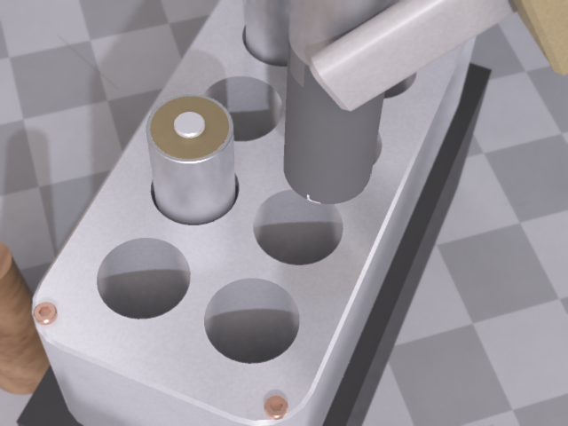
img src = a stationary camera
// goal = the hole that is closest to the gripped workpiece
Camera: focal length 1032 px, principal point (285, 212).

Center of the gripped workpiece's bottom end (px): (327, 168)
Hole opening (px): (298, 226)
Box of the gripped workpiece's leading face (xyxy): [283, 133, 371, 205]
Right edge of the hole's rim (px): (343, 229)
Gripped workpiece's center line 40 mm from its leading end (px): (340, 35)
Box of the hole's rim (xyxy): [253, 189, 343, 265]
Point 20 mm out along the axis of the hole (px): (301, 174)
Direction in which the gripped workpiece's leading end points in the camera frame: [-0.02, 0.54, 0.84]
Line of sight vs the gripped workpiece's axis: 36°
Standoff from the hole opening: 20.3 mm
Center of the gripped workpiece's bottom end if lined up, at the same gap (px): (301, 173)
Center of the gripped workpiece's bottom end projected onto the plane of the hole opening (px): (322, 221)
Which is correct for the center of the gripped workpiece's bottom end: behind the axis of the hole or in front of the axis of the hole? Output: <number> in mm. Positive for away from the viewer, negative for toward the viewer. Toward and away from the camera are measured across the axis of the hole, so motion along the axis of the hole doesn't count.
1.8
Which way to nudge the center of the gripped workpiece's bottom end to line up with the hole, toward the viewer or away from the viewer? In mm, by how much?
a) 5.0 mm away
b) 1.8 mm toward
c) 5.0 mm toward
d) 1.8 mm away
b
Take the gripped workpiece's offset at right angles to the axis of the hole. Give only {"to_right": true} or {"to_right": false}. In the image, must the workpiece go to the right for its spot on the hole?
{"to_right": false}
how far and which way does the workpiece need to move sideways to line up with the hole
5.2 mm left
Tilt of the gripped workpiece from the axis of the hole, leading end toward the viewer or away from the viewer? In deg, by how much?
0°
